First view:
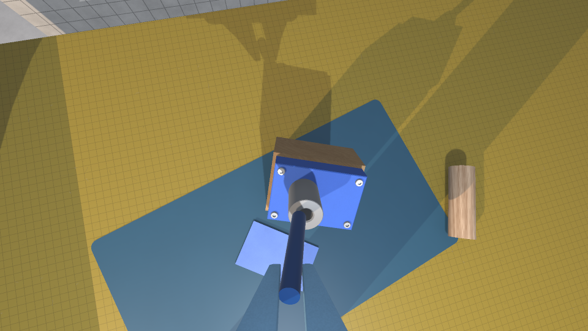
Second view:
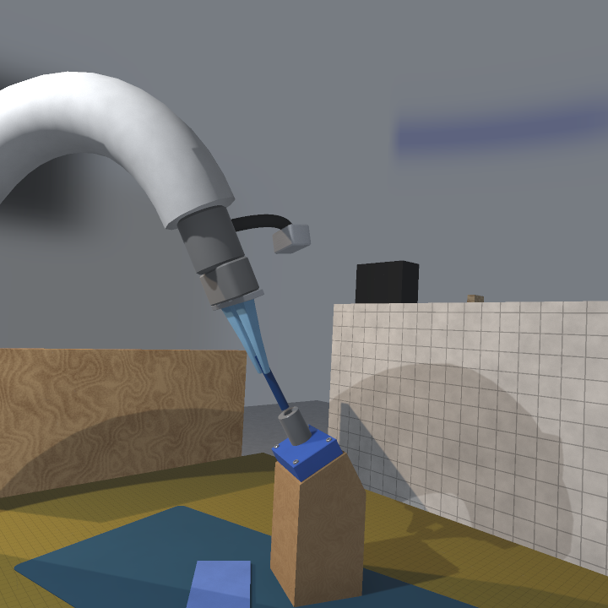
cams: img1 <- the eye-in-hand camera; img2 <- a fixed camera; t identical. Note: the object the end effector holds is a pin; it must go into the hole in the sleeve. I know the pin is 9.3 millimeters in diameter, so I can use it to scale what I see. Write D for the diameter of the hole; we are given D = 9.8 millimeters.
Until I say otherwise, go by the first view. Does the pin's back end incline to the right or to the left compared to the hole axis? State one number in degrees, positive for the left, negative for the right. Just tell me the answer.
5
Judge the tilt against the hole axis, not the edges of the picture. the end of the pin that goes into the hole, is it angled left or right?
right
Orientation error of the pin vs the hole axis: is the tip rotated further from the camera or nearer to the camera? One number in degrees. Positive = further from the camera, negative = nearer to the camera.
3
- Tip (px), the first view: (299, 217)
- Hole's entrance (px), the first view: (305, 215)
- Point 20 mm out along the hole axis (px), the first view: (307, 233)
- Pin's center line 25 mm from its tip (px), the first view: (296, 240)
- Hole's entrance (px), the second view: (288, 412)
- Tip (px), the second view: (285, 408)
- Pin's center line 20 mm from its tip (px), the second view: (277, 391)
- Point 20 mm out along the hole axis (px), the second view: (279, 396)
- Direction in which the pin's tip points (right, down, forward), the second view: [0.44, 0.89, 0.04]
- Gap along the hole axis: 4 mm
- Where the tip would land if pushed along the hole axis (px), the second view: (286, 411)
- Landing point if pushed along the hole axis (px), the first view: (298, 213)
